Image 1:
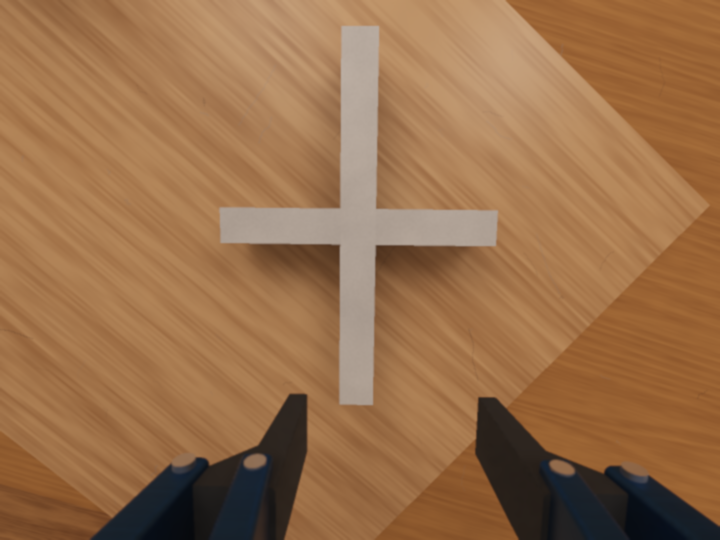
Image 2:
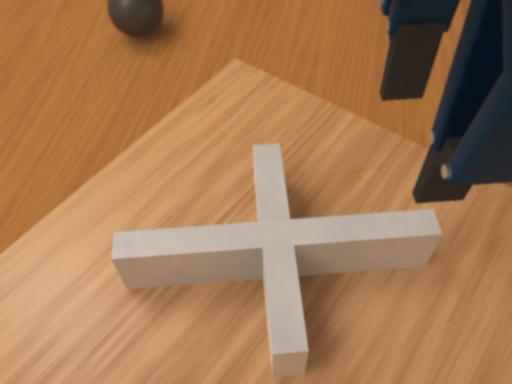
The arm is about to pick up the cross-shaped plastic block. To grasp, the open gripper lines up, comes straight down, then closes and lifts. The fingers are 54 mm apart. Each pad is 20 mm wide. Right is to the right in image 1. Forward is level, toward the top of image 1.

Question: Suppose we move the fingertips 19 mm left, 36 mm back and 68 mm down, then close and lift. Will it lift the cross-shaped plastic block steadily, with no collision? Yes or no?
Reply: No
